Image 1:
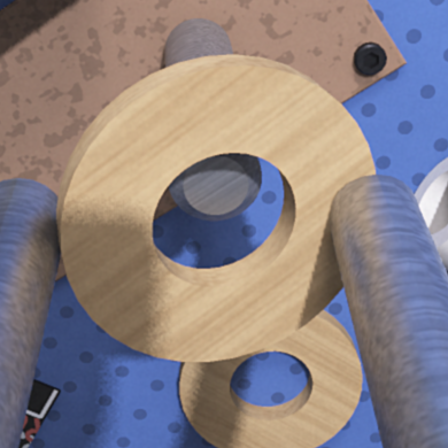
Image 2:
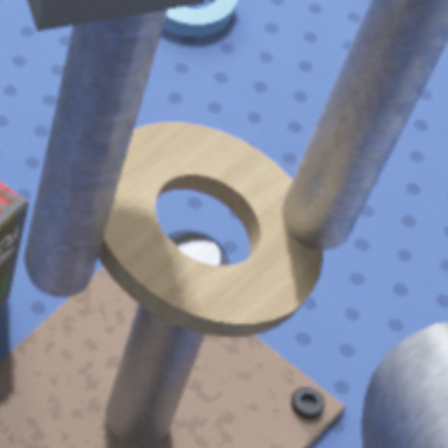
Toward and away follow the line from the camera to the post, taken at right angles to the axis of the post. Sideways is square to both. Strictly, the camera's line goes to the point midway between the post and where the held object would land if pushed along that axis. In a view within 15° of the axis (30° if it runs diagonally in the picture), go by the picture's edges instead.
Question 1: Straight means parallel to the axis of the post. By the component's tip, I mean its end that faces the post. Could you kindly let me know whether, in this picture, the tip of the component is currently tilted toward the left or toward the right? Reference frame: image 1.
The tip is tilted toward the left.
